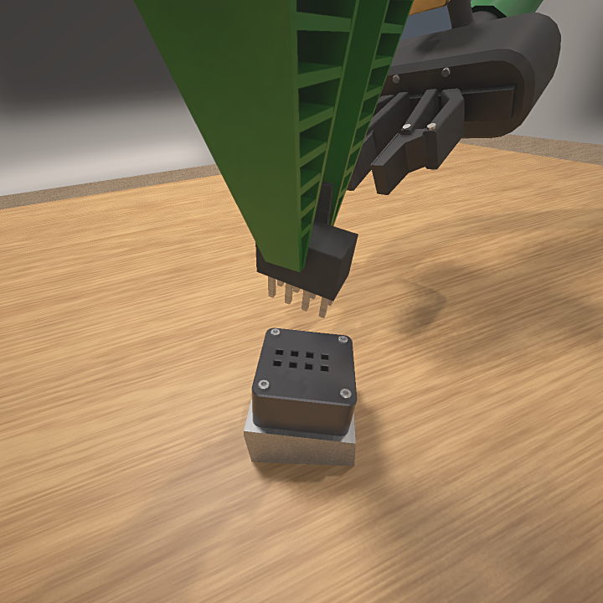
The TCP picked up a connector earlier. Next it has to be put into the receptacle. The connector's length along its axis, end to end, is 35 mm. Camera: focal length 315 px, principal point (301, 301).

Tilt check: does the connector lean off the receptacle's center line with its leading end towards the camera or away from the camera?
Away
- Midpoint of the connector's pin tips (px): (300, 299)

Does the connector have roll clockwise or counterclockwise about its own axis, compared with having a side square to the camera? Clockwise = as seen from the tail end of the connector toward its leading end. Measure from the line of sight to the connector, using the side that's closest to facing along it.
Clockwise
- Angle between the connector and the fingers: 5 deg

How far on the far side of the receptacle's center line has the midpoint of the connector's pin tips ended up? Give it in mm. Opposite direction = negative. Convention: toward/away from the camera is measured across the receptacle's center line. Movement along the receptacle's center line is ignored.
-2.3

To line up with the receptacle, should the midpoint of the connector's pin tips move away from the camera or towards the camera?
Away

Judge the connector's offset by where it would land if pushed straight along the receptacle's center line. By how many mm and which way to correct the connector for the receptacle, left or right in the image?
3.2 mm right

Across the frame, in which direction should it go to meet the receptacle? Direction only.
right
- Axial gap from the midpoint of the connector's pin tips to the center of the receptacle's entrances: 39.3 mm
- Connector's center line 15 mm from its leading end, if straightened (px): (303, 269)
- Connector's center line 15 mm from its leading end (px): (303, 273)

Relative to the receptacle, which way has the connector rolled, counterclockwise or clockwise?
Clockwise

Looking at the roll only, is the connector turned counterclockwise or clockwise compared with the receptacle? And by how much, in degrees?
Clockwise, 20 deg
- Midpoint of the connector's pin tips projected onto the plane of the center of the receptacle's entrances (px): (295, 362)
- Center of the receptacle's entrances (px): (301, 359)
